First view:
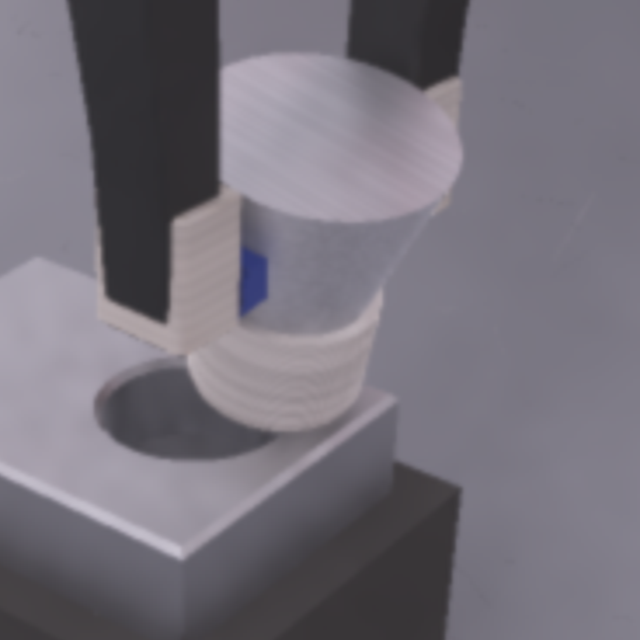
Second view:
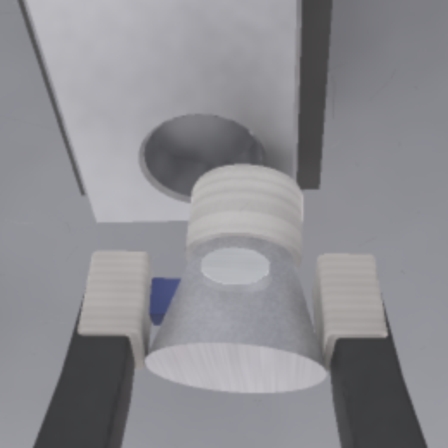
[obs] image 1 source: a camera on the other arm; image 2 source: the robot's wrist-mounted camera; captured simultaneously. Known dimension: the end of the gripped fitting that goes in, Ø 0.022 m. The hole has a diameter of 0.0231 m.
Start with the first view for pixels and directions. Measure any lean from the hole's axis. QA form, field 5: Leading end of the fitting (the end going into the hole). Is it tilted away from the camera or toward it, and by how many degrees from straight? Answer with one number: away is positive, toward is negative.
11°
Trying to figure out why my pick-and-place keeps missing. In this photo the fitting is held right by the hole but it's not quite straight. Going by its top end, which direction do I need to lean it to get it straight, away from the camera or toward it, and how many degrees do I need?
Away from the camera, 11°
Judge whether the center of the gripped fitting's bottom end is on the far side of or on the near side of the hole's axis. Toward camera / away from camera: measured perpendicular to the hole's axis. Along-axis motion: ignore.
Far side
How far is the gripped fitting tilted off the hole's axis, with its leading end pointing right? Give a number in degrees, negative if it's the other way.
-7
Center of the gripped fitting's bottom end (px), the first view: [273, 373]
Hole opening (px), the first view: [193, 406]
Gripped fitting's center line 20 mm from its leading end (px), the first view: [300, 245]
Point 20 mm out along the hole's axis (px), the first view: [194, 261]
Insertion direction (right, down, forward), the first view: [0.02, 0.77, 0.64]
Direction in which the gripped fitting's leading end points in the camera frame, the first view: [-0.10, 0.63, 0.77]
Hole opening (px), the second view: [202, 162]
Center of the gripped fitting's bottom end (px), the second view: [247, 192]
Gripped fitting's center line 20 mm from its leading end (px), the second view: [241, 286]
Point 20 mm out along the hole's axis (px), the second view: [198, 243]
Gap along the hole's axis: 2.9 mm
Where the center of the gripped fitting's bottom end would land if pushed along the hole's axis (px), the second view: [247, 182]
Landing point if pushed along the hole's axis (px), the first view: [272, 393]
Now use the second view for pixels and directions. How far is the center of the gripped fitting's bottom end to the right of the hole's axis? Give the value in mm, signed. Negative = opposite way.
9.1
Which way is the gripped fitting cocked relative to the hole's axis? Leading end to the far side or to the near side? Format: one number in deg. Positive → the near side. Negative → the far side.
12
